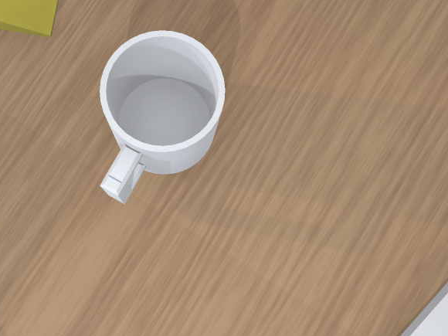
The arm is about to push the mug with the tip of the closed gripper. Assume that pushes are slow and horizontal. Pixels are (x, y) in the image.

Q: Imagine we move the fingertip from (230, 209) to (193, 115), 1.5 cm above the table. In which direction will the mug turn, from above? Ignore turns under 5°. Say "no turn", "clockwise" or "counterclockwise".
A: counterclockwise
